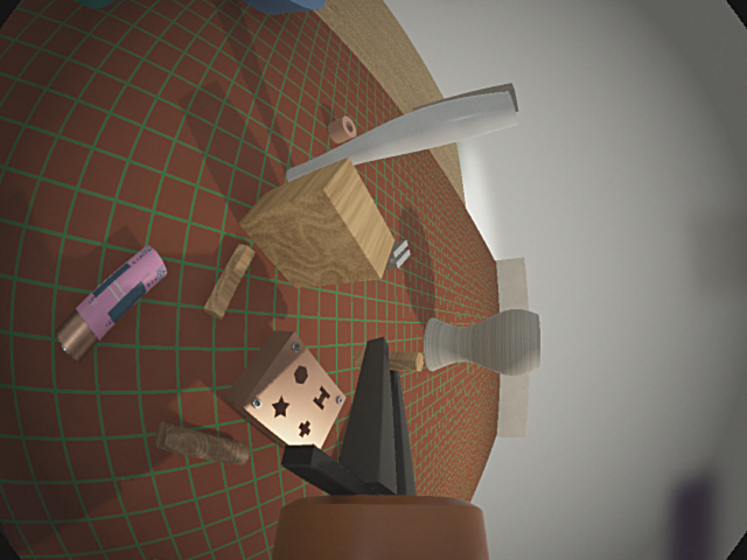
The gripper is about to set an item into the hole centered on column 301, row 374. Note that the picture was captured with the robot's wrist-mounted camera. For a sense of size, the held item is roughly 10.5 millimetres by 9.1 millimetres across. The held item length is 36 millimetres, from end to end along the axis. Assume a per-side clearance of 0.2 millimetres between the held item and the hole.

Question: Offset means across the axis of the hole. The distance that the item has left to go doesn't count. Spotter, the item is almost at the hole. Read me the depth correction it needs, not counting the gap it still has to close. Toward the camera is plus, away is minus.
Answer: +25.5 mm
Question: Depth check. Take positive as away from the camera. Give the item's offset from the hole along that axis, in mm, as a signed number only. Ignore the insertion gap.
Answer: +25.5
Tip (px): (359, 358)
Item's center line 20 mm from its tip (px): (390, 360)
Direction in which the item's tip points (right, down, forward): [-0.85, 0.09, 0.52]
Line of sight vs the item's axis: 56°
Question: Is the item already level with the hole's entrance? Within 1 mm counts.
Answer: No
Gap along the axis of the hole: 18.0 mm
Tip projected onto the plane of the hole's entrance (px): (333, 356)
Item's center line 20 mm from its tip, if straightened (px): (391, 360)
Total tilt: 1°
